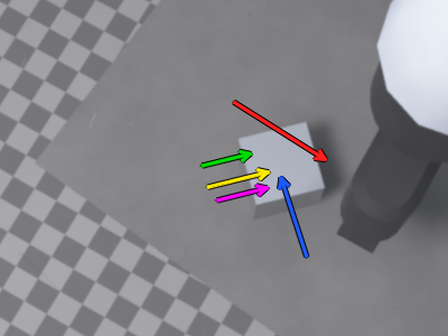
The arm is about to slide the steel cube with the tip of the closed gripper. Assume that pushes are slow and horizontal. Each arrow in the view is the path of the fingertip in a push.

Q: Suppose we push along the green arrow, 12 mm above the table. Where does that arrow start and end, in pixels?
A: From (202, 165) to (250, 153)

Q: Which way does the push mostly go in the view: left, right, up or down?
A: right

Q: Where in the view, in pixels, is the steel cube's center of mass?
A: (279, 172)

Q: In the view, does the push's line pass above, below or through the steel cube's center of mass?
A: Above it

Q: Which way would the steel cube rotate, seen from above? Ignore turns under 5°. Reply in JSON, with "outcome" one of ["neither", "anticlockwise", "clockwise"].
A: {"outcome": "clockwise"}
